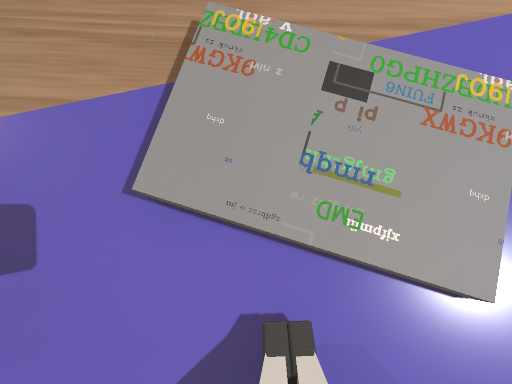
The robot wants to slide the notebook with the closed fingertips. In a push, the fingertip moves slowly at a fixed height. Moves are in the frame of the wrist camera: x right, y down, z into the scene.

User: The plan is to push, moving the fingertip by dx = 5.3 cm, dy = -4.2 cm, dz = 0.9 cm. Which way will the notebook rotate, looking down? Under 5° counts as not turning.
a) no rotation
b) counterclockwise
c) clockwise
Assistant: b
